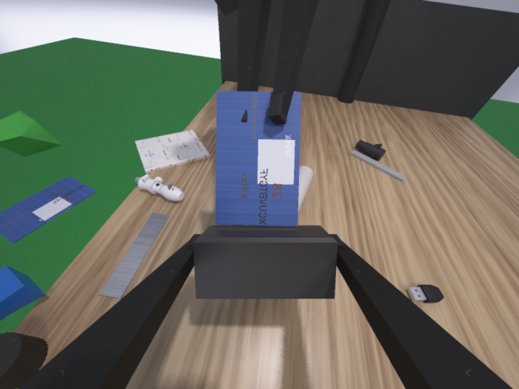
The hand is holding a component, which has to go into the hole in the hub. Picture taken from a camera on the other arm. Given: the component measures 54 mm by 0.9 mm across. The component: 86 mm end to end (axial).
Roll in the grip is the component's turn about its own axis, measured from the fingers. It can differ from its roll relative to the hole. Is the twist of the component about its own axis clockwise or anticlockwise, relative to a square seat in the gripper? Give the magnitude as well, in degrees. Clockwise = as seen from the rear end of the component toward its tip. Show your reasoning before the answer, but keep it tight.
Across its tip, its midline runs from (217, 224) to (295, 226)
Square in the fingers, that would run from (226, 221) to (293, 230)
So it's rolled about 28° anticlockwise
Final answer: anticlockwise, 28°

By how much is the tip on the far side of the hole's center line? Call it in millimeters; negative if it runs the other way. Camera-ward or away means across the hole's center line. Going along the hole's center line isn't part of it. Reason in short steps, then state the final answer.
Tip at (256, 225), hole at (256, 229)
Gap along the axis ≈ 1.7 mm
Pushed straight in, it lands at (256, 228)
Its miss has a component of 1.2 px further from the camera
Scale that way ≈ 0.44 px/mm
Offset = 1.2 / 0.44 = 2.7 mm
Final answer: 2.7

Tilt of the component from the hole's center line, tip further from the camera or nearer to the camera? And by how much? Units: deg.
nearer, 5°

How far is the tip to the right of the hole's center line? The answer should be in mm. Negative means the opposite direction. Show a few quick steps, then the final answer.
Tip at (256, 225), hole at (256, 229)
Gap along the axis ≈ 1.7 mm
Pushed straight in, it lands at (256, 228)
Its miss has a component of 0.2 px to the left
Scale that way ≈ 1.54 px/mm
Offset = 0.2 / 1.54 = 0.1 mm
Final answer: -0.1

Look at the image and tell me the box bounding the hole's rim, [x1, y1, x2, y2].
[216, 229, 297, 229]

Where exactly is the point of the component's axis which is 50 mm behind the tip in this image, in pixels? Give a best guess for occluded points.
(258, 148)

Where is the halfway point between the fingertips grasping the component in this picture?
(260, 123)

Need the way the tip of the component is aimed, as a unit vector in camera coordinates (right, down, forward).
[-0.02, 1.00, 0.04]

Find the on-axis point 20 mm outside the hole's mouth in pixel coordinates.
(256, 198)

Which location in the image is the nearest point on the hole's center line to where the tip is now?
(256, 226)

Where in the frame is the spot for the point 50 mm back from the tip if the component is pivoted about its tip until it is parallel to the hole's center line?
(255, 147)
